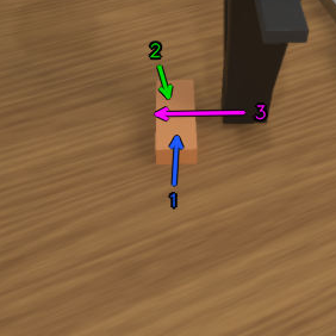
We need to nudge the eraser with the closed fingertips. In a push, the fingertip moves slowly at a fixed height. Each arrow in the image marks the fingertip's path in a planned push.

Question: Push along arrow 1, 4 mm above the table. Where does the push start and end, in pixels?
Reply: From (174, 184) to (176, 137)

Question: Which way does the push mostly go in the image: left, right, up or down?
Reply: up

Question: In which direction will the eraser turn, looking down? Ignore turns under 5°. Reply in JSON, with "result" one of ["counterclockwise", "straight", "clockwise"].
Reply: {"result": "straight"}
